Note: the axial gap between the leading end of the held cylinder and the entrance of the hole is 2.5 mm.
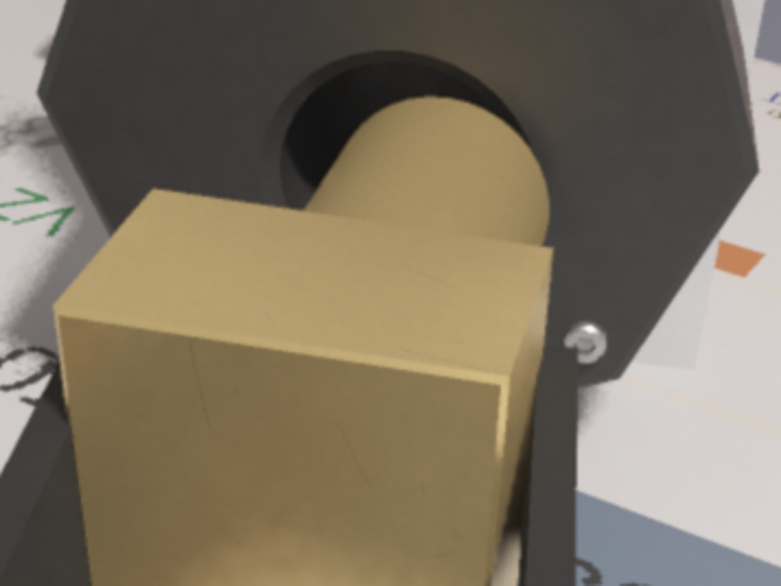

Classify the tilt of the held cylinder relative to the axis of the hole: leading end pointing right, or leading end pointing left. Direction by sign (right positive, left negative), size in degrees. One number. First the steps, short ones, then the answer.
Leading end at (441, 203)
50 mm back along its center line: (324, 442)
If it were straight, that would be at (380, 452)
The difference has a component of 57.1 px left
At about 11.41 px/mm, that's 57.1 / 11.41 = 5.0 mm
Its back end leans asin(5.0 / 50) = 6° that way, so its leading end points right
Final answer: 6
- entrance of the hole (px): (398, 189)
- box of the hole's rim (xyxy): [277, 68, 521, 299]
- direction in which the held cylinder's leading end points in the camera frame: [0.18, -0.60, 0.78]
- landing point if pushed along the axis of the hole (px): (444, 193)
